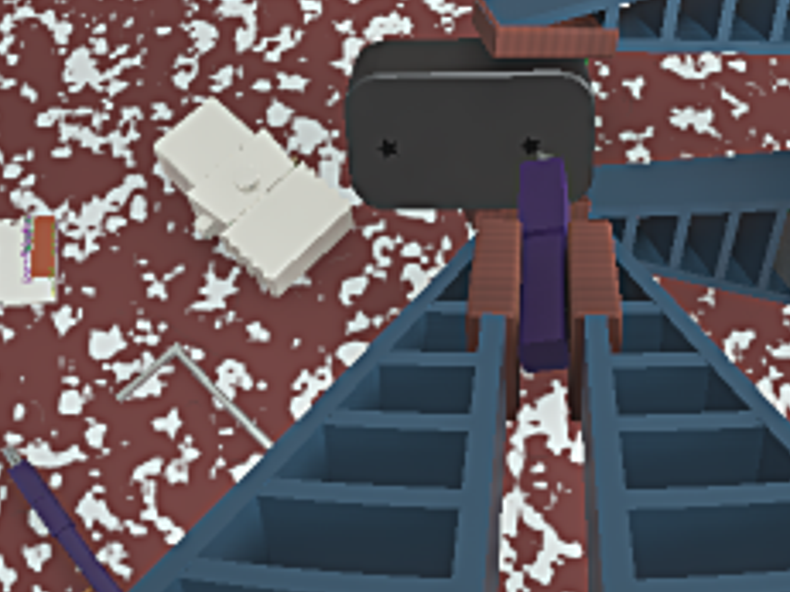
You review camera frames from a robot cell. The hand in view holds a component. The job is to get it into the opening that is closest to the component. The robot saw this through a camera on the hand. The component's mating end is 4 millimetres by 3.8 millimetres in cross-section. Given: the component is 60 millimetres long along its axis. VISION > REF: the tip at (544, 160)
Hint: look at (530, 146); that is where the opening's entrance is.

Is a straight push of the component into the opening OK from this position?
No. Swing the component's back end 3° to the right and 7° further from the camera, pivoting on its tip. Turn it 9° clockwise, as seen from its back end. Move the component 2 mm to the left and 4 mm further from the camera. Then guide it straight in.
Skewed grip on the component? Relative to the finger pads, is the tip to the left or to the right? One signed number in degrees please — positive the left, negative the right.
0
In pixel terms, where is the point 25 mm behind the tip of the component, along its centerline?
(544, 226)
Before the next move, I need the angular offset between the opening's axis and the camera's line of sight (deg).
30
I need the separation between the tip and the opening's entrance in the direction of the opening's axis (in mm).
12
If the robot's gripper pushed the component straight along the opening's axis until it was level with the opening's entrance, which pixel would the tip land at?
(540, 127)
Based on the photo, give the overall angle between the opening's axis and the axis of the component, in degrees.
8
